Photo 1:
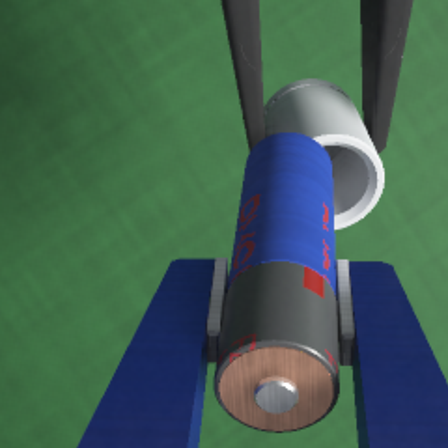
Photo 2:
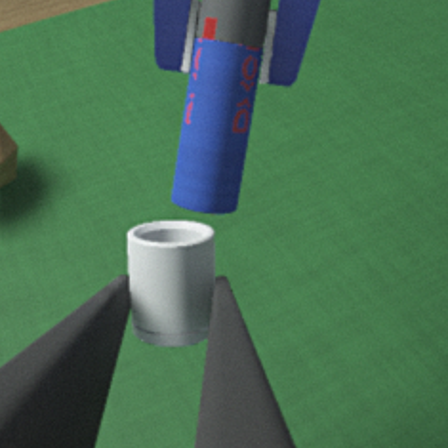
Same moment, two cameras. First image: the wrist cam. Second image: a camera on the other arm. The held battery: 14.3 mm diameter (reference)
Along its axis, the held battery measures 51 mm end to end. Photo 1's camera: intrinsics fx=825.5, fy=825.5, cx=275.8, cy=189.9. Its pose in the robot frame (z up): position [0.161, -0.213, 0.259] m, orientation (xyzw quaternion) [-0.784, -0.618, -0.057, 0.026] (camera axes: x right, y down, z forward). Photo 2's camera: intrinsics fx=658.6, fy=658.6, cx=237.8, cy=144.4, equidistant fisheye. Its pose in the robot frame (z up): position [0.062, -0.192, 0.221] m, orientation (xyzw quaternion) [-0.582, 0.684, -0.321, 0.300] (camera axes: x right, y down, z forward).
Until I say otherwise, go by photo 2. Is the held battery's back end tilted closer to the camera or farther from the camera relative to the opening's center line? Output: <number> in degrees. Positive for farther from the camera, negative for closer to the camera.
-1
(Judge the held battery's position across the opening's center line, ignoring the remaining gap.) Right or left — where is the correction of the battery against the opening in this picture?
Left
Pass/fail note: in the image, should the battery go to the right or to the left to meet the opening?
To the left
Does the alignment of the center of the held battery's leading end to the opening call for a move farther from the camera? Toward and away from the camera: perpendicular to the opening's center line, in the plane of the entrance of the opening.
Yes
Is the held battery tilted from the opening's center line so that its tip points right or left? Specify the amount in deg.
9° left
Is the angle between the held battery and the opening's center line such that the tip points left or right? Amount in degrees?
9° left
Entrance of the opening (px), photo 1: [329, 185]
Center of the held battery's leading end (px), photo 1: [288, 169]
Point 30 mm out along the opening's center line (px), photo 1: [365, 288]
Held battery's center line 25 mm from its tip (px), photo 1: [283, 259]
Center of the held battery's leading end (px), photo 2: [204, 205]
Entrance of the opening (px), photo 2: [171, 231]
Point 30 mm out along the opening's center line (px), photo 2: [168, 102]
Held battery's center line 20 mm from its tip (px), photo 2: [218, 113]
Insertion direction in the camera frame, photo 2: [0.00, 0.99, 0.15]
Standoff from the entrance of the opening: 8.6 mm
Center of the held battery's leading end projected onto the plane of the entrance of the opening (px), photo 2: [204, 243]
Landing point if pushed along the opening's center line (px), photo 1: [282, 145]
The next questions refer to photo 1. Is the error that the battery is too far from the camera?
No
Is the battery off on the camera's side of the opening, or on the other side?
the camera's side
